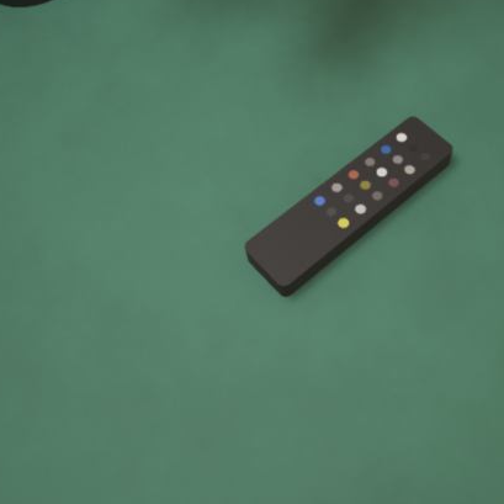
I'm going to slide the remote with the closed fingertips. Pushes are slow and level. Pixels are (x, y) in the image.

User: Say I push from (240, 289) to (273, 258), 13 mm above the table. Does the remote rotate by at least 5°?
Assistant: No.
